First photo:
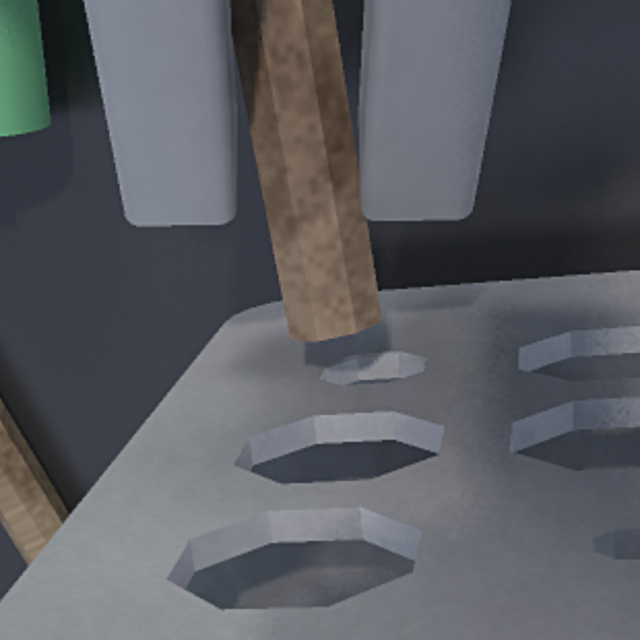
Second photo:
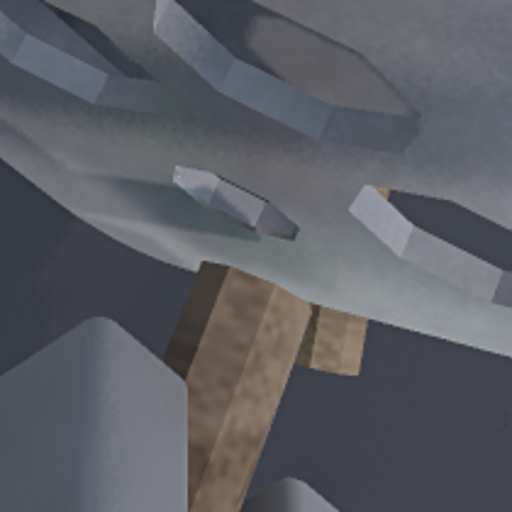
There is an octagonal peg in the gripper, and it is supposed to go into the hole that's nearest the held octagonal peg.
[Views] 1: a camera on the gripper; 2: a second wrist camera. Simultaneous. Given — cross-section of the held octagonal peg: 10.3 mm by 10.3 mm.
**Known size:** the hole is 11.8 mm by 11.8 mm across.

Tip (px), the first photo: (336, 326)
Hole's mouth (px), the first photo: (371, 367)
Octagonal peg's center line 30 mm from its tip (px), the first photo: (282, 20)
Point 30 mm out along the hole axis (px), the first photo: (351, 75)
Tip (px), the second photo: (257, 286)
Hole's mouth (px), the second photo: (235, 203)
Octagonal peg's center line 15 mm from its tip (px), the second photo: (193, 452)
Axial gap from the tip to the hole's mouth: 6 mm
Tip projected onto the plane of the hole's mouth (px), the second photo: (284, 227)
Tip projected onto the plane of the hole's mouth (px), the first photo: (340, 379)
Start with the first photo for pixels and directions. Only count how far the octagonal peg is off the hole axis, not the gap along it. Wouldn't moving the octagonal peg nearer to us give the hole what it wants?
No
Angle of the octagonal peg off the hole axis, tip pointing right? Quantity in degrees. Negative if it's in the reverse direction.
5
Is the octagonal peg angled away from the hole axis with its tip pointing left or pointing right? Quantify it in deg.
Right, 5°
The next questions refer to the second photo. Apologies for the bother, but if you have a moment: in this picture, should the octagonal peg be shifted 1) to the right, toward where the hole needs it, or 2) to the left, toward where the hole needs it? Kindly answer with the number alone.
2
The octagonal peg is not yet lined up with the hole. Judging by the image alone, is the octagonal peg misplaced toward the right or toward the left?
Toward the right
